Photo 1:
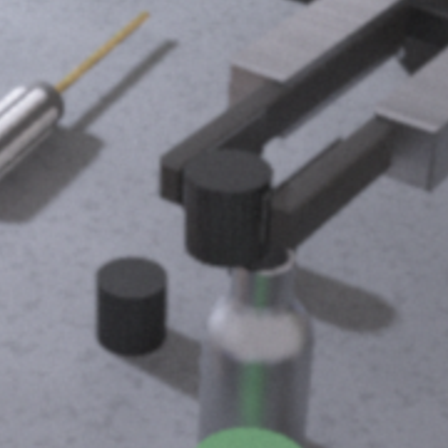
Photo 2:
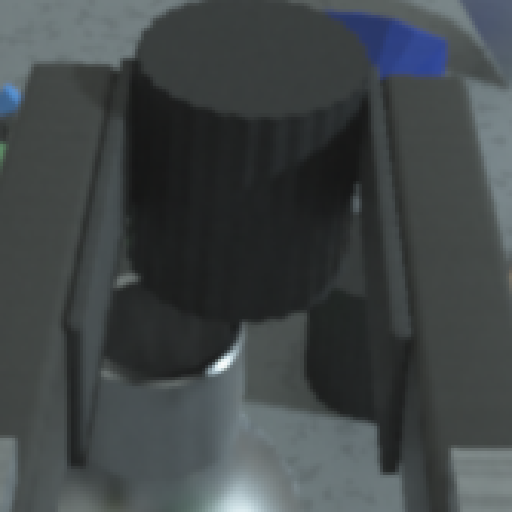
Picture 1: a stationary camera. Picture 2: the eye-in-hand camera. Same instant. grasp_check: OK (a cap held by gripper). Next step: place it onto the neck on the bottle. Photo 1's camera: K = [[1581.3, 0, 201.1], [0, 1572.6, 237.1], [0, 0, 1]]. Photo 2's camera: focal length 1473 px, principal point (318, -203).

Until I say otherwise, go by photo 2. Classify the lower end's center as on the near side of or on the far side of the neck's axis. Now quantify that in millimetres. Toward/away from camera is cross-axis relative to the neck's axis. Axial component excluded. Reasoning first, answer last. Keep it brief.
Photo 2: lower end at (237, 247), neck at (159, 322)
Photo 1: lower end at (227, 245), neck at (264, 255)
Let g be the gap along the axis, d the offset away from photo 2's camera, and s the offset to the right in photo 2
s ≈ 6.8 mm
In photo 2 it looks 6.4 mm out along the axis: 0.77 g + 0.64 d - 0.02 s = 6.4
In photo 1 it looks 1.6 mm out along the axis: 0.83 g - 0.5 d + 0.26 s = 1.6
Solving: g = 3.4 mm, d = 6.1 mm
Answer: far side, 6.1 mm
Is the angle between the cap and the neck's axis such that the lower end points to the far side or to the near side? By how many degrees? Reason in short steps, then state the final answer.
If it were straight, the cap would be seen about 53° from end-on
It's seen about 52° from end-on
Its top leans 53 - 52 = 1° to the near side, so its lower end points to the far side
Answer: far side, 1°
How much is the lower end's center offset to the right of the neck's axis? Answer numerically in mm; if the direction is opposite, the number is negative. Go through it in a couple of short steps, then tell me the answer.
Lower end at (237, 247), neck at (159, 322)
Gap along the axis ≈ 3.4 mm
Pushed straight on, it lands at (236, 278)
Its miss has a component of 75.1 px right
Scale that way ≈ 11.01 px/mm
Offset = 75.1 / 11.01 = 6.8 mm
Answer: 6.8
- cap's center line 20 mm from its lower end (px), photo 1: (229, 173)
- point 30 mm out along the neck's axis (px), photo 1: (271, 147)
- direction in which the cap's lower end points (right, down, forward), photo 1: [-0.01, 0.85, 0.52]
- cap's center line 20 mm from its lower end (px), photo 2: (253, 59)
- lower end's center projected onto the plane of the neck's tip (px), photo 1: (226, 257)
